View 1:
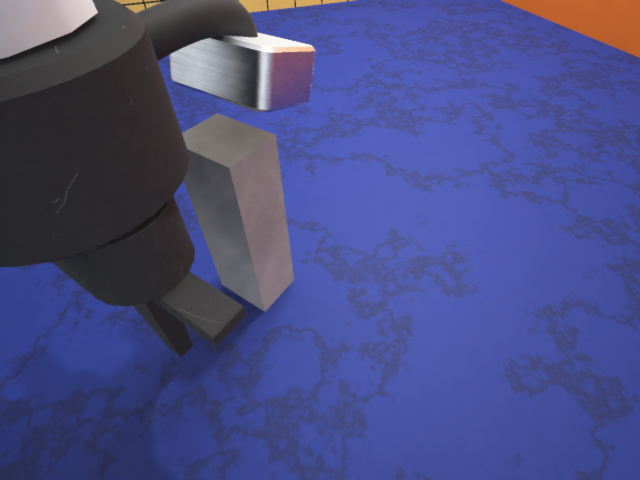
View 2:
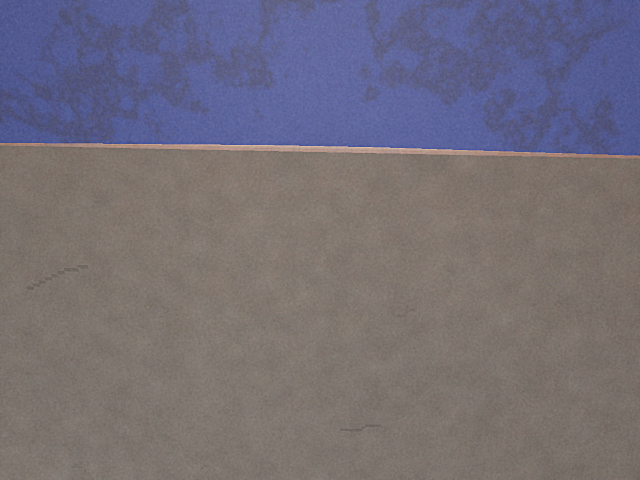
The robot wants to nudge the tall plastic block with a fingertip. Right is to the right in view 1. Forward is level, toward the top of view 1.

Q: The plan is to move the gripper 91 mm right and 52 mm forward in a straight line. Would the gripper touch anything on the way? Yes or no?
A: Yes
